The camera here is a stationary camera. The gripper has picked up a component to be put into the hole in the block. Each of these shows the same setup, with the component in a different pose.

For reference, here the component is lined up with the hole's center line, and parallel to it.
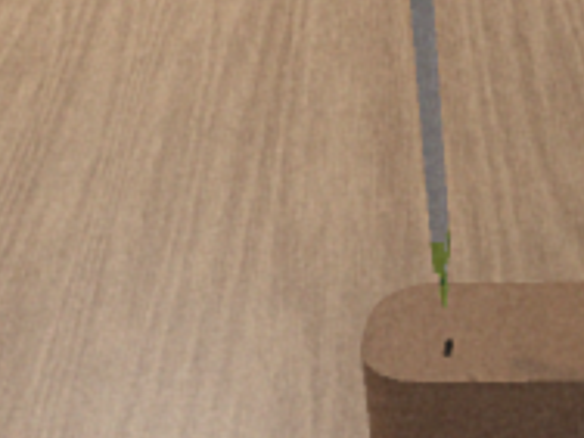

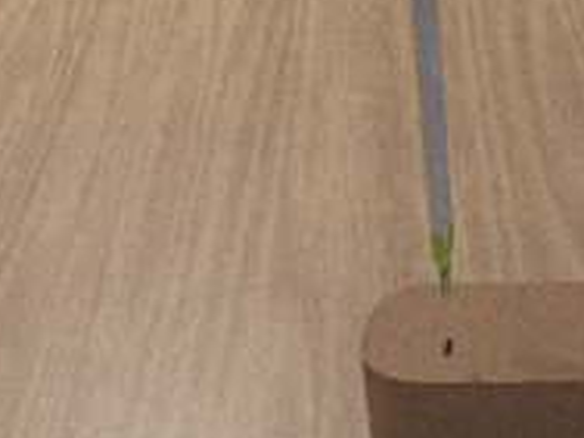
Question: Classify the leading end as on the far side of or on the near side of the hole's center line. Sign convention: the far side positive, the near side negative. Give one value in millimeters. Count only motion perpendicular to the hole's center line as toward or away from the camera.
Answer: 1.1
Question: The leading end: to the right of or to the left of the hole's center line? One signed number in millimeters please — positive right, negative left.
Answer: 0.3
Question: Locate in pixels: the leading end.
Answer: (447,298)

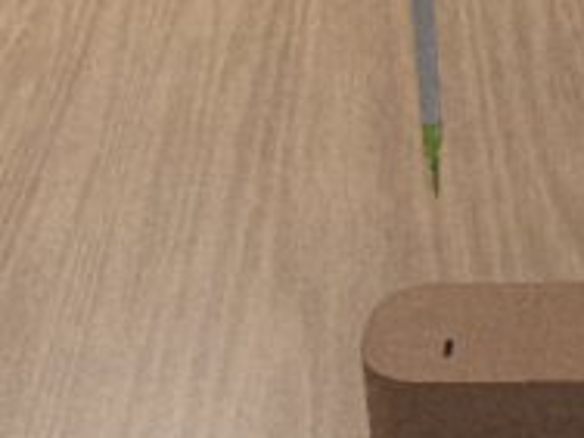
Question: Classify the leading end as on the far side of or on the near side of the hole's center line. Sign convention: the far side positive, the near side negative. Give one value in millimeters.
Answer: 0.2
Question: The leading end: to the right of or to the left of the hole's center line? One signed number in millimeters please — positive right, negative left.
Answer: 0.0
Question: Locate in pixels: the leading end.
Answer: (437,195)

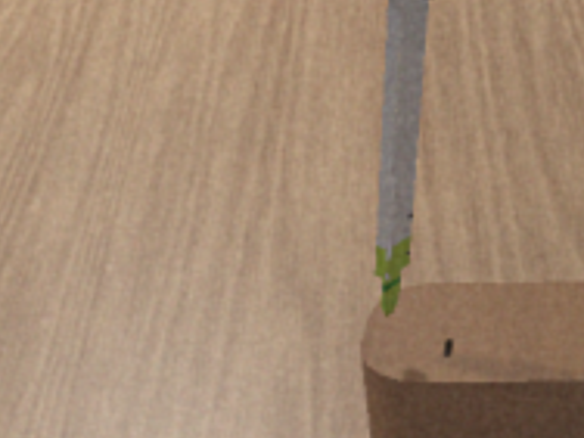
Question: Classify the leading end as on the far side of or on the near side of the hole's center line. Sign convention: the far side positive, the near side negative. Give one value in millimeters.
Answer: 1.9
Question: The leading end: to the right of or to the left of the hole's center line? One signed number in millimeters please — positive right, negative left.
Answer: -8.2
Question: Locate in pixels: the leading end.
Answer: (389,314)

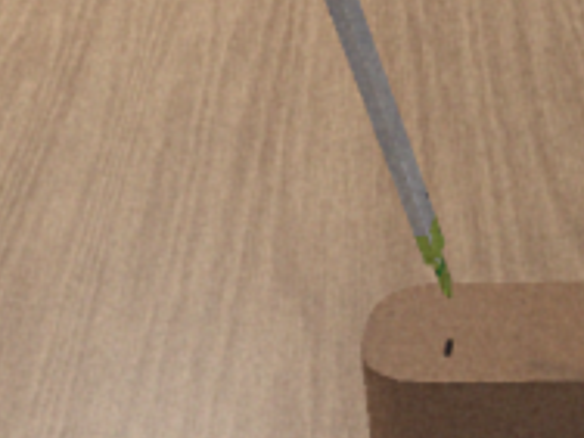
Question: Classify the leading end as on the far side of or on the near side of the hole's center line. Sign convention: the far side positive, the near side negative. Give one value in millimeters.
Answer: 0.5
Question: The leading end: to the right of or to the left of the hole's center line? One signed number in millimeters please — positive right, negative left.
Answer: 0.9
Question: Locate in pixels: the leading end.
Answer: (451,296)

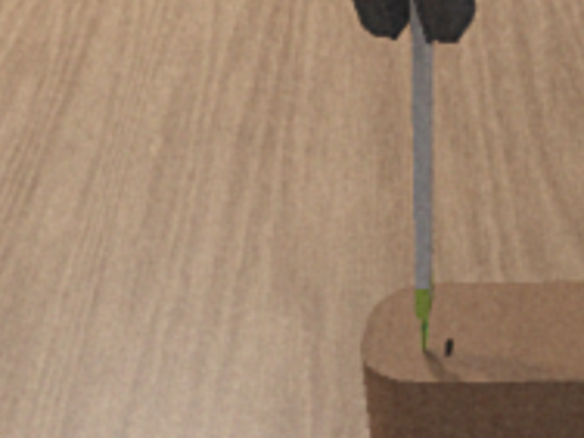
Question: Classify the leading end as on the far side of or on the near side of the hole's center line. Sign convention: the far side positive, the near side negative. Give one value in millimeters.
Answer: -0.6
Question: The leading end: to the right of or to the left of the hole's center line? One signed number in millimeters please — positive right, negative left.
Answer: -3.5
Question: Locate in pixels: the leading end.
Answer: (424,351)

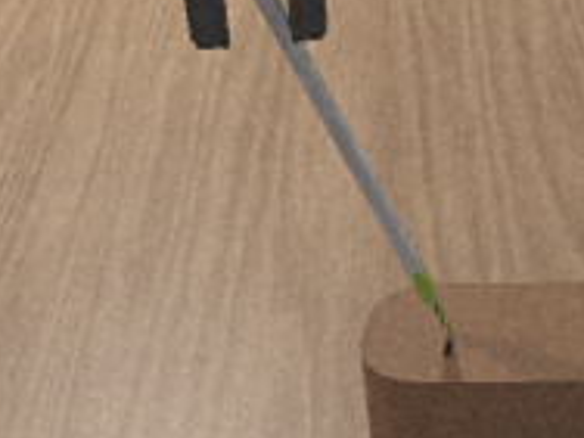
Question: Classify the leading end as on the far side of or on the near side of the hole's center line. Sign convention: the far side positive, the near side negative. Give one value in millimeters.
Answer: 3.6
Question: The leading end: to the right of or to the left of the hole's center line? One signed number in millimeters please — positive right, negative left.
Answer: 0.5
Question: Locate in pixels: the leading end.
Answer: (450,332)
